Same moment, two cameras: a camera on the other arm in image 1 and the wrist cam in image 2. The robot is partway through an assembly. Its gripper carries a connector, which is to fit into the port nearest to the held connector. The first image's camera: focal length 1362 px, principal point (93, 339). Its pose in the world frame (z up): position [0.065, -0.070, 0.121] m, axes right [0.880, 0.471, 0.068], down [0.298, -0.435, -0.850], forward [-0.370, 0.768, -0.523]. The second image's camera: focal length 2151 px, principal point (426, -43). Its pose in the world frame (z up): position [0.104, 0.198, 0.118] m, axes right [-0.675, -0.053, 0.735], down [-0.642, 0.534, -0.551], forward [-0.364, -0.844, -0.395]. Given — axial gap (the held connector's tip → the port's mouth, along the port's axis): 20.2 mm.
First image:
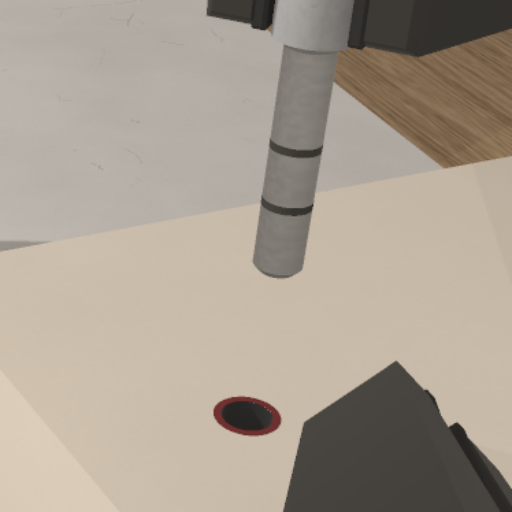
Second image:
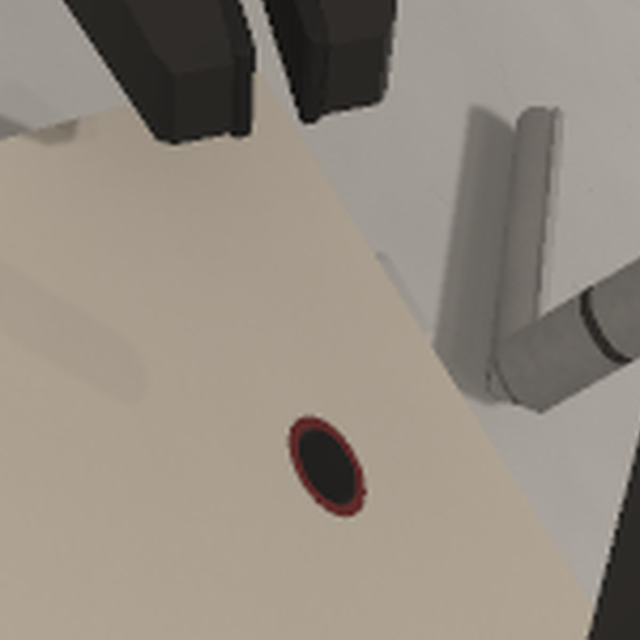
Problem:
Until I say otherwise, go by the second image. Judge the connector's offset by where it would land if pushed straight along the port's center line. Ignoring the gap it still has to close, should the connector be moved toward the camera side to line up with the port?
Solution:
No

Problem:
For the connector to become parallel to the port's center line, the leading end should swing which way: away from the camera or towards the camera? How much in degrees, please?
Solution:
1.1 degrees towards
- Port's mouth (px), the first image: (247, 415)
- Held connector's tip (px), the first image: (276, 270)
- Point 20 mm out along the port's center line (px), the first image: (267, 283)
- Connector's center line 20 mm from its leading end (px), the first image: (299, 120)
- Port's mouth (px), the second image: (327, 466)
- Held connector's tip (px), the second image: (515, 380)
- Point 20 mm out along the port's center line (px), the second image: (511, 348)
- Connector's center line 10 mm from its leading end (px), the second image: (617, 320)
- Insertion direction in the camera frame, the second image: [-0.74, 0.55, 0.39]
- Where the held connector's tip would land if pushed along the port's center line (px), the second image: (325, 499)
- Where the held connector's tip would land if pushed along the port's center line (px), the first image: (255, 402)
